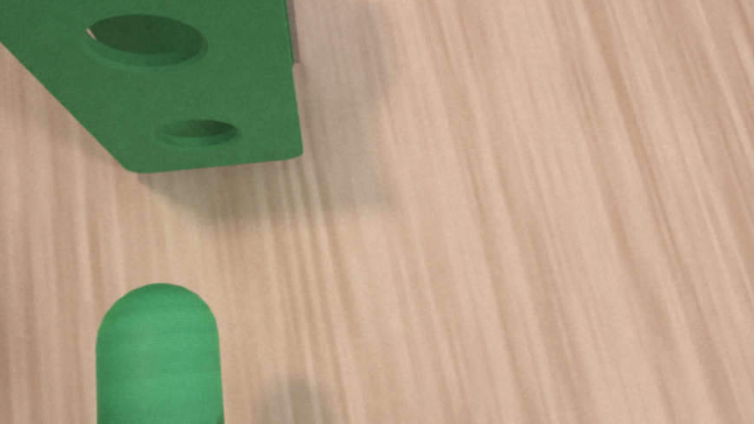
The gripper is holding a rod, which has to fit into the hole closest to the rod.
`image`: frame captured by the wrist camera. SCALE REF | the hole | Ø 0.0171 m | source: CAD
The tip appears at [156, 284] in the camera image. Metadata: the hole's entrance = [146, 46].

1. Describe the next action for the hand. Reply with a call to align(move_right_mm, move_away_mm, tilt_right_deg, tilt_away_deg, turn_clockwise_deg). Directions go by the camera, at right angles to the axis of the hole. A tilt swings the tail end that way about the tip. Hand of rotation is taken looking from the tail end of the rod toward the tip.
align(0.0, -0.1, 0, 0, 0)
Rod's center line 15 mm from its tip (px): [161, 394]
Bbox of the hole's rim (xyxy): [85, 17, 203, 70]
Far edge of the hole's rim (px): [147, 70]
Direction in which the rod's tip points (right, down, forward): [-0.14, -0.96, 0.25]
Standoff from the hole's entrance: 37 mm
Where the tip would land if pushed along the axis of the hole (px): [146, 46]
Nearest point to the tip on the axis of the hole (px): [156, 284]
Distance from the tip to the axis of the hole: 0 mm
